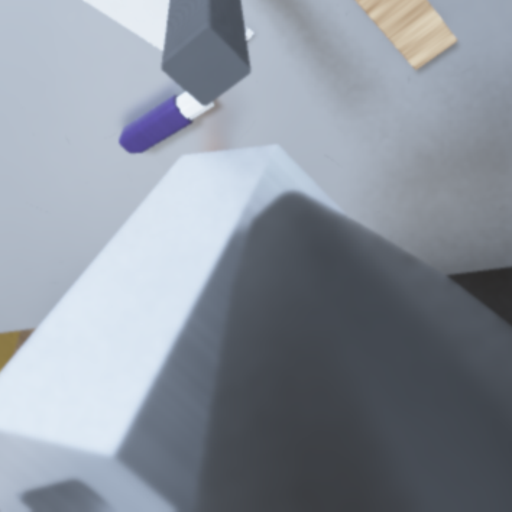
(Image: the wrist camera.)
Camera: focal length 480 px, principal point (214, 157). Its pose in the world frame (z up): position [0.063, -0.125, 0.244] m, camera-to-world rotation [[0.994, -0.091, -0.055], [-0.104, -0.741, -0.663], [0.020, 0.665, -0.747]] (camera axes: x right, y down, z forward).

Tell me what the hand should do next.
Swing the grasped part's tail end 21° right and 11° away from the camera, pivoting on its leading end. Turn it 9° clockwise, as seen from its tail end. Shift the grasped part 6.3 mm left and 8.1 mm toward the camera. Then guide it straight on.
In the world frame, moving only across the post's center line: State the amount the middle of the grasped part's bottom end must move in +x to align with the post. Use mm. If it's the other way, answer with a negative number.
-5.9
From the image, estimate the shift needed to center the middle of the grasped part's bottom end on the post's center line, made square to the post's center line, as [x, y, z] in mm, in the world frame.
[-5.9, 8.3, 0.0]
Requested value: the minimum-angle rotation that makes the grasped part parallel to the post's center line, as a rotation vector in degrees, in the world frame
[12, 21, 0]
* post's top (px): (206, 69)
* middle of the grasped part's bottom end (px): (252, 223)
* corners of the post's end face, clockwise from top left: (158, 67), (208, 25), (253, 71), (204, 108)
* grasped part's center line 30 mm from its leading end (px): (167, 401)
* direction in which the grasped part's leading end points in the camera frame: [0.35, -0.49, 0.79]
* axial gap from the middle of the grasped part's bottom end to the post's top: 31.7 mm
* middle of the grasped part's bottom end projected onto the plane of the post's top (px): (240, 102)
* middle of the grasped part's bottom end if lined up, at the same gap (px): (207, 188)
